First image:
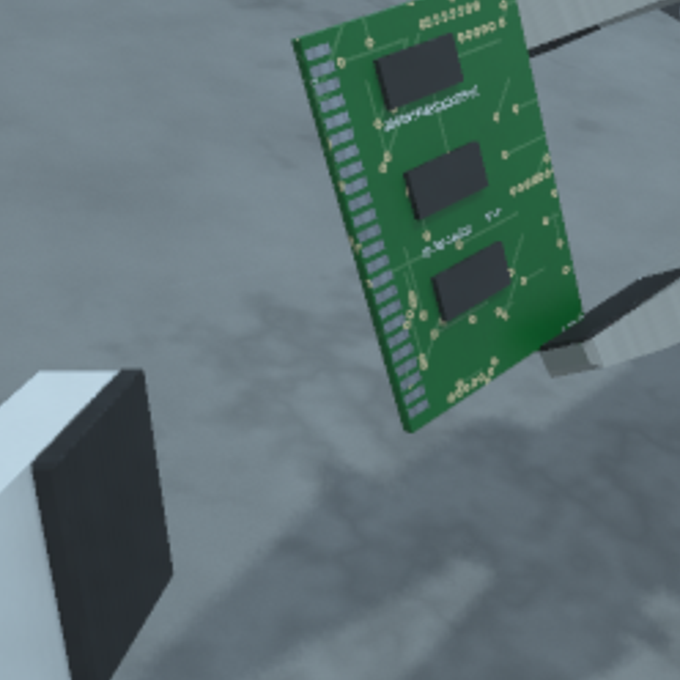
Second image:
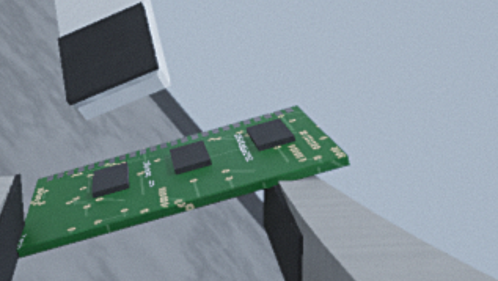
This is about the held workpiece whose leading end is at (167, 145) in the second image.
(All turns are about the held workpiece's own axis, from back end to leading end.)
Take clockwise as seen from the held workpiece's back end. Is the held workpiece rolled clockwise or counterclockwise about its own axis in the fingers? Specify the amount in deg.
counterclockwise, 13.9°
